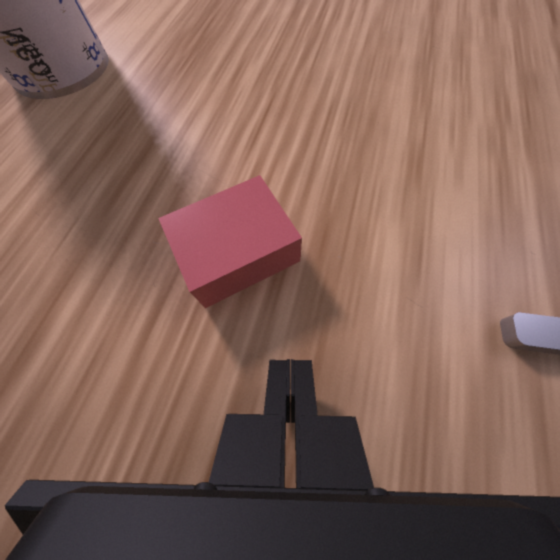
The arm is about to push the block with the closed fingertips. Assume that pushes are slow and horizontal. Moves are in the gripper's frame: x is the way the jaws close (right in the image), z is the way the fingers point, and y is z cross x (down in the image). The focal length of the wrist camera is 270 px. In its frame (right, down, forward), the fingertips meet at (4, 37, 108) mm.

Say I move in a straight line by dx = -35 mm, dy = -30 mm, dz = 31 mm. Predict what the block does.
It slides, and turns clockwise by about 25° (seen from above).
